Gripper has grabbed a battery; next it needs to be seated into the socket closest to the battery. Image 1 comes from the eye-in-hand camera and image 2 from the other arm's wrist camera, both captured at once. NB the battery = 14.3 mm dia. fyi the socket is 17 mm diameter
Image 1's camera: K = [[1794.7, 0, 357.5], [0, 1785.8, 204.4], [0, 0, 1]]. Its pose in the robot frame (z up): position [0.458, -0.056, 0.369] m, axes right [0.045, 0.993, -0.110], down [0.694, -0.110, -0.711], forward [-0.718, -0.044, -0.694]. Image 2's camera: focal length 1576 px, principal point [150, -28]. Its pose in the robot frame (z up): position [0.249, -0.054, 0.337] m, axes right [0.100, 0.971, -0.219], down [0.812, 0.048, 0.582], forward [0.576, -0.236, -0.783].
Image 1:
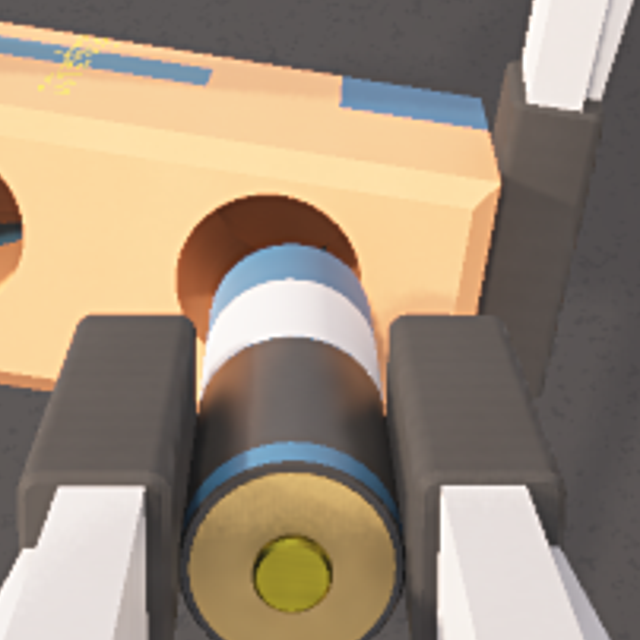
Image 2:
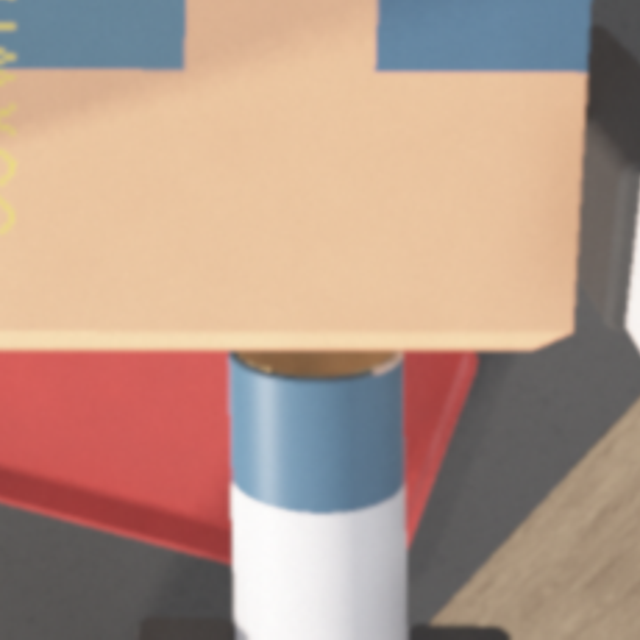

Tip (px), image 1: [291, 320]
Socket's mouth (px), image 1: [268, 282]
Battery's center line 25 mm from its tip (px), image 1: [291, 422]
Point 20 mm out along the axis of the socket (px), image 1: [253, 363]
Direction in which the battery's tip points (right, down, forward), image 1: [-0.04, -0.25, 0.97]
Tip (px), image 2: [315, 346]
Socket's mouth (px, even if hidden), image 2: [288, 302]
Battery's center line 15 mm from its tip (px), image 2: [318, 521]
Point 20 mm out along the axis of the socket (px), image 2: [281, 534]
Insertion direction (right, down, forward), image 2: [0.01, -0.99, -0.14]
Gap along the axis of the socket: 4.4 mm
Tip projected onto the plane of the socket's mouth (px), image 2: [316, 295]
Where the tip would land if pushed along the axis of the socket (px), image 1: [293, 303]
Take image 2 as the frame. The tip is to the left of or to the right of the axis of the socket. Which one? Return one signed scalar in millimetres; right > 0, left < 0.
+2.3
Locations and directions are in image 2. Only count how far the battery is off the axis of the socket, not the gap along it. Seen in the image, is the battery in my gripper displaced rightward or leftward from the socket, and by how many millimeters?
Rightward, 2.3 mm
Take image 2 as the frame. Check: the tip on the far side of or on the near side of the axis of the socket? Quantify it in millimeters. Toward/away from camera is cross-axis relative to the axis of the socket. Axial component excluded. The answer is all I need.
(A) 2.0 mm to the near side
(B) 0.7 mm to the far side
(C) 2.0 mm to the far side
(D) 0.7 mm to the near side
C
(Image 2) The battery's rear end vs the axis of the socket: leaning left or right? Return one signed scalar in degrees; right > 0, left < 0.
+3
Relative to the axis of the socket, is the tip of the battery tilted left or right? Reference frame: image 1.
Left
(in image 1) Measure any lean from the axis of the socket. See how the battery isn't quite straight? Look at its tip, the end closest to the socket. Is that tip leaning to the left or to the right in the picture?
Left
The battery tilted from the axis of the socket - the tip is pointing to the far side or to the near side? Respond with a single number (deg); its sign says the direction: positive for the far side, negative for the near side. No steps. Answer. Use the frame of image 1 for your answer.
+2
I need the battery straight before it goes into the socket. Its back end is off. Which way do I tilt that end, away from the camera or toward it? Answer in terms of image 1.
Away from the camera.
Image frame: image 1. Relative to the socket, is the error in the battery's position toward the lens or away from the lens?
Away from the lens
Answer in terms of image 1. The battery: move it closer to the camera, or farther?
Closer
